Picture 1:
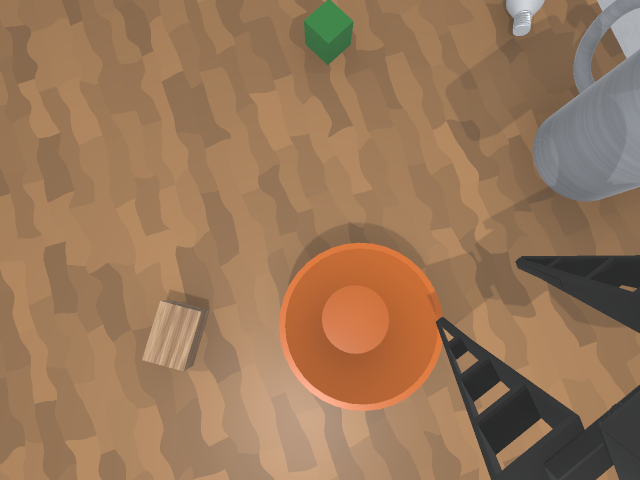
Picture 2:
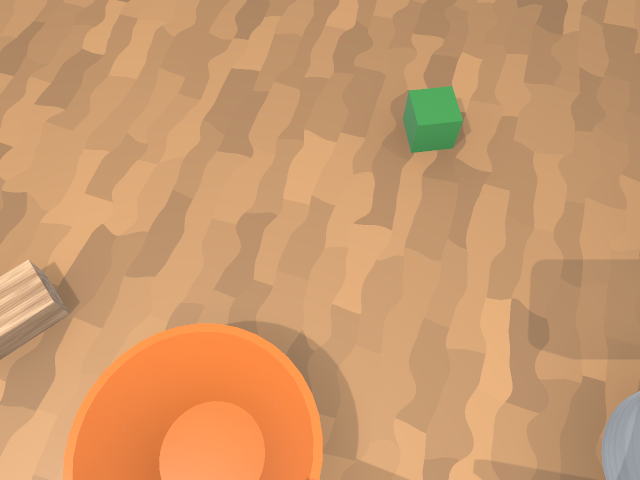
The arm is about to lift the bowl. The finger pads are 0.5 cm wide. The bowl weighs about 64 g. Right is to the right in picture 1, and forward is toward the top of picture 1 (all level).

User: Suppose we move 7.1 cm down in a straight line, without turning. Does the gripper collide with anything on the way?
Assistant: Yes
